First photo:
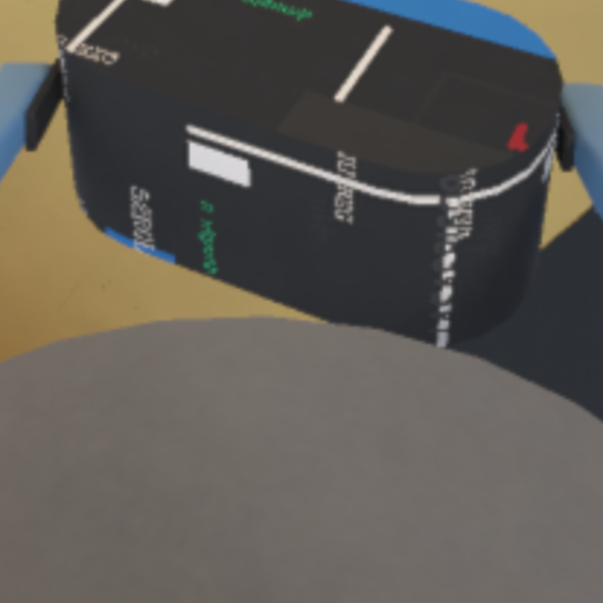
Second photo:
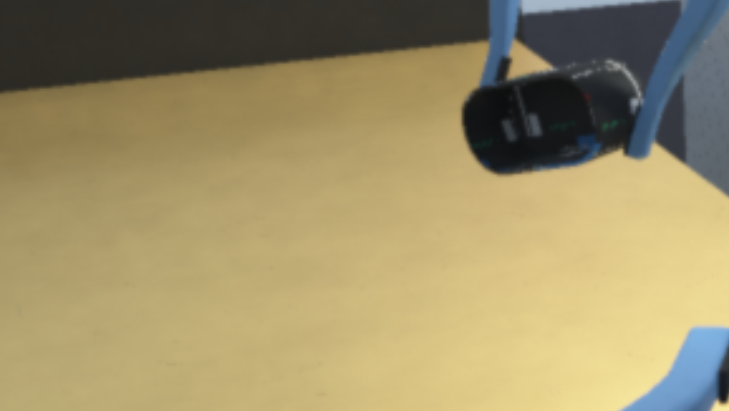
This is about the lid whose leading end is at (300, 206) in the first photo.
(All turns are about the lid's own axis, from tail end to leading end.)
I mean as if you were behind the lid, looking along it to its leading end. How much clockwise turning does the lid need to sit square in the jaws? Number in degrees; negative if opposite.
-24
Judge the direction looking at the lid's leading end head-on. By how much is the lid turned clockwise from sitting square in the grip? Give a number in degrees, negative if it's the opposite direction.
-24
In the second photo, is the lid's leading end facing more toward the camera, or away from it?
Toward
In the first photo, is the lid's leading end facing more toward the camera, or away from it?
Away
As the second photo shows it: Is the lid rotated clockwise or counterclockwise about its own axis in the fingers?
Counterclockwise
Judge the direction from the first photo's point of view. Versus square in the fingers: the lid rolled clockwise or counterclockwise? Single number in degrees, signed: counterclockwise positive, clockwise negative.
-24
